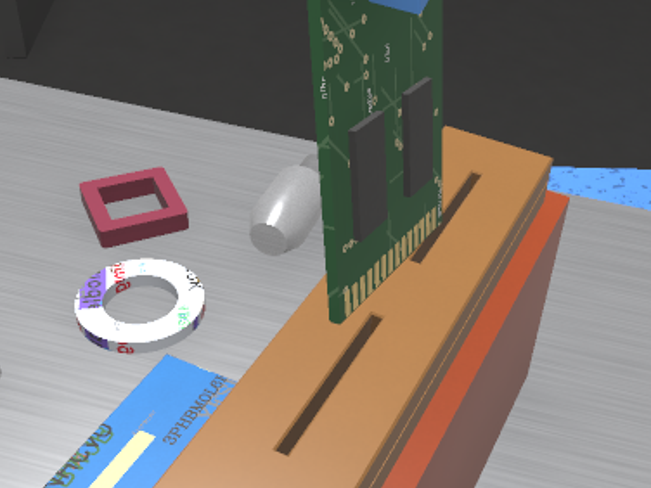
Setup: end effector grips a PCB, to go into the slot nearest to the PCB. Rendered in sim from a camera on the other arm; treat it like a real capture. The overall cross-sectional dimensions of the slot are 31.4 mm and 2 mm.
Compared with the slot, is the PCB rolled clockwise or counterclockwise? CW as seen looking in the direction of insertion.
Clockwise
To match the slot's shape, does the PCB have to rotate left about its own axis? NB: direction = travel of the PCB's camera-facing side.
No
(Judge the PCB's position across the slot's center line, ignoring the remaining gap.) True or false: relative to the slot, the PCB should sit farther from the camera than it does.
False
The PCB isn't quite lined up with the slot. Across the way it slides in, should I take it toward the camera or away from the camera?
toward
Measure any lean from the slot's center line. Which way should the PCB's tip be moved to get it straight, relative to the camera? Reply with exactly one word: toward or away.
away
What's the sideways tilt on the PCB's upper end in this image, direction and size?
Left, 6°
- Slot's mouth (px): [333, 377]
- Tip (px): [390, 268]
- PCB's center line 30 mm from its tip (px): [384, 57]
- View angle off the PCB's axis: 60°
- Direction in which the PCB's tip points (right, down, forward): [0.01, 0.87, 0.49]
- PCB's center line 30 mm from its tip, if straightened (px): [409, 76]
